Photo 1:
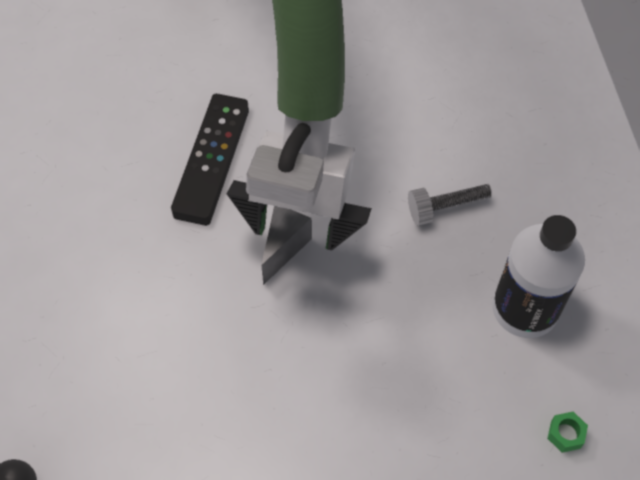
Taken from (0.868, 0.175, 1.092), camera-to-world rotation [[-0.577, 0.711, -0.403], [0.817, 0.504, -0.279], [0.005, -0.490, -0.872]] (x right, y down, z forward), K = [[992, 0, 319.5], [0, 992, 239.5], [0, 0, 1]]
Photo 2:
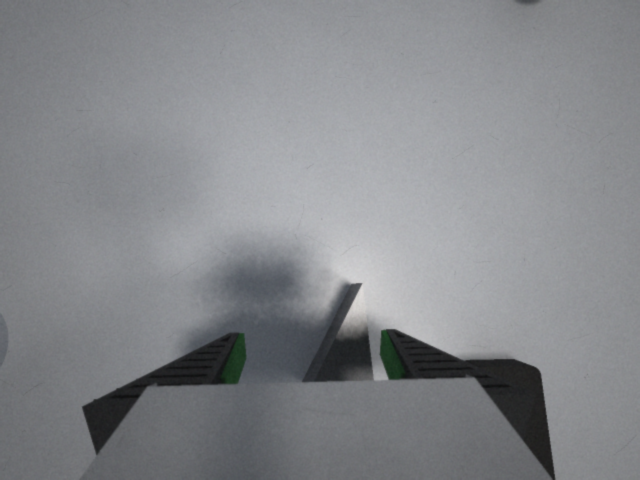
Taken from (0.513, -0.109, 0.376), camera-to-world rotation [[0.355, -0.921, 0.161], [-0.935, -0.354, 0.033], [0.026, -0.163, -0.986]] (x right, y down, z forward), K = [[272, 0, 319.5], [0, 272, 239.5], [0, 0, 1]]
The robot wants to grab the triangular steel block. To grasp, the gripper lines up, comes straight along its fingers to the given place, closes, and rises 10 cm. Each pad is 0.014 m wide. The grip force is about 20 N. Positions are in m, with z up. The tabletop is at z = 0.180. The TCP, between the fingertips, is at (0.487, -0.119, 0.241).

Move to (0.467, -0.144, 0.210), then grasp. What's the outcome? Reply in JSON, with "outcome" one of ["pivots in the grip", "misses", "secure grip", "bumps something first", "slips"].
{"outcome": "secure grip"}

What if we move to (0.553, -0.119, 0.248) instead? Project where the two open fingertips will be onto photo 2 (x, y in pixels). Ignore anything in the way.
(295, 216) and (426, 214)

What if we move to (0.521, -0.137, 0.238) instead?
(305, 291) and (432, 288)

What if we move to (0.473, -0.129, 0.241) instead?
(254, 382) and (391, 379)

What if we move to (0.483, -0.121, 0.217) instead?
(255, 344) and (370, 341)
